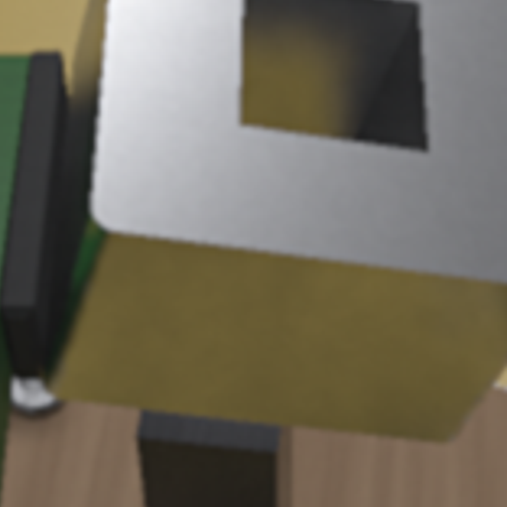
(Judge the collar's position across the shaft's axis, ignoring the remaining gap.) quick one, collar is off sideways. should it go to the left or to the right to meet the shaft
to the left
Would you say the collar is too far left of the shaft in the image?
No
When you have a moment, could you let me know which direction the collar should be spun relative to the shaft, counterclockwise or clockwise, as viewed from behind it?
Clockwise
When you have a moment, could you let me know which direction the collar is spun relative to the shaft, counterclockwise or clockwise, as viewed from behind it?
Counterclockwise
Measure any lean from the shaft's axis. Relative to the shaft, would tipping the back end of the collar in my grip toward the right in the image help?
No
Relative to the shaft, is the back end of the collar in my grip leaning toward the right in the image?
Yes
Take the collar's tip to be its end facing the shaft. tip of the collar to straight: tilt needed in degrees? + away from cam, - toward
-3°
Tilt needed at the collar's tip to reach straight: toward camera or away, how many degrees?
Toward, 3°
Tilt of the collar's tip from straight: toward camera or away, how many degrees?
Away, 3°
